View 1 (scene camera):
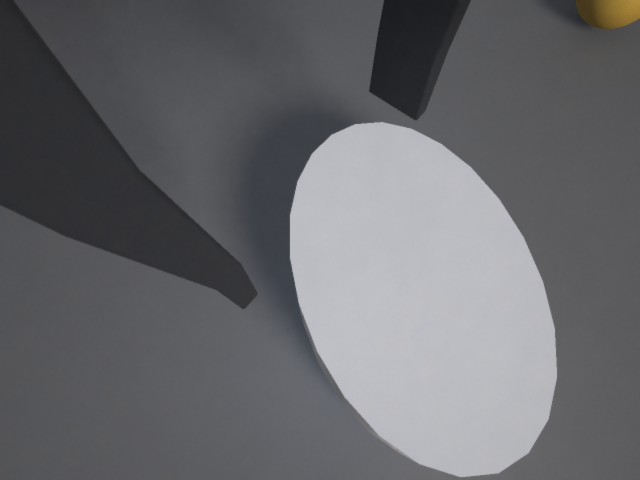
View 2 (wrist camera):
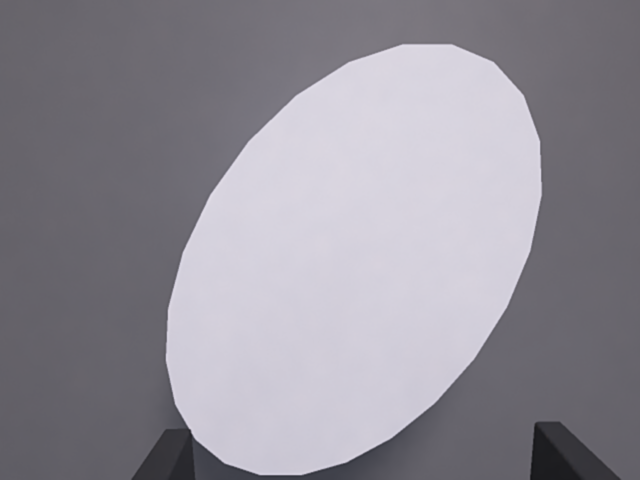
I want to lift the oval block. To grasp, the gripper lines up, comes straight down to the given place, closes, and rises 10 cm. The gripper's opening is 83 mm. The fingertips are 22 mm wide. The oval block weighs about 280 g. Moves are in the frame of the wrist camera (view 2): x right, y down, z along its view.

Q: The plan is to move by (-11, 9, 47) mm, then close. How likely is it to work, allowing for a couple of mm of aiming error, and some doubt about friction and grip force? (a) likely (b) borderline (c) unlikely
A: c
